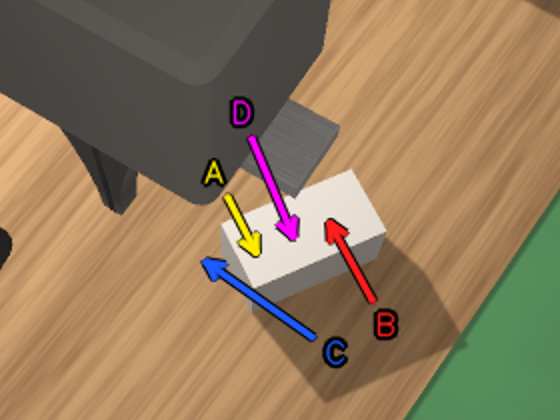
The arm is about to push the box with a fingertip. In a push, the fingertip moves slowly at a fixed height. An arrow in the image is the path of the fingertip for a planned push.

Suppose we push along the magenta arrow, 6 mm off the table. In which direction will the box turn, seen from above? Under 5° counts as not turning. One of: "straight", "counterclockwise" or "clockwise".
straight
